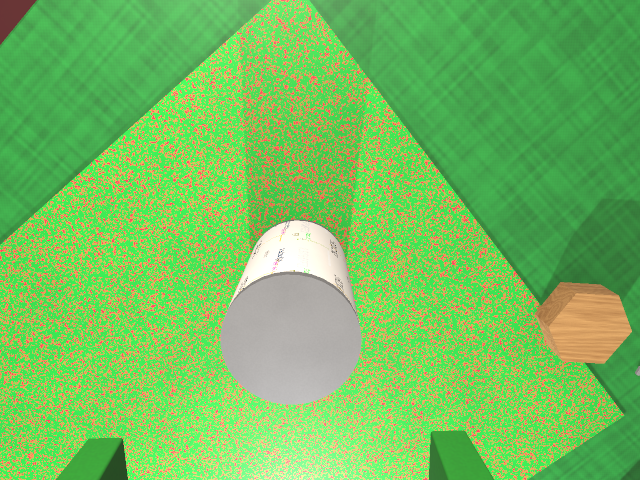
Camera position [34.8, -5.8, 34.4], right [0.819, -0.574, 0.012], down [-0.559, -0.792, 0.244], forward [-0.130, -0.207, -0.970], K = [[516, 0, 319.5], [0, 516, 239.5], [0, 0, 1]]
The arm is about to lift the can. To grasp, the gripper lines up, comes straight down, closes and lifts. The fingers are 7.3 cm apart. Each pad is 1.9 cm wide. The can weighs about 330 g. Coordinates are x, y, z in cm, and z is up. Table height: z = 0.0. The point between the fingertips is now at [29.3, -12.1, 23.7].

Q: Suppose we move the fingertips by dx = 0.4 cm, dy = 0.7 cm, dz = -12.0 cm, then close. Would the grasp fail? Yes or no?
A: Yes

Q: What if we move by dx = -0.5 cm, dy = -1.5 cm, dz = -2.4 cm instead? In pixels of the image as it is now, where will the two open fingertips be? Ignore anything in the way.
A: [175, 460] and [422, 455]

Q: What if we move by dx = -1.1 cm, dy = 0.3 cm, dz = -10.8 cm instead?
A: [189, 315] and [352, 311]
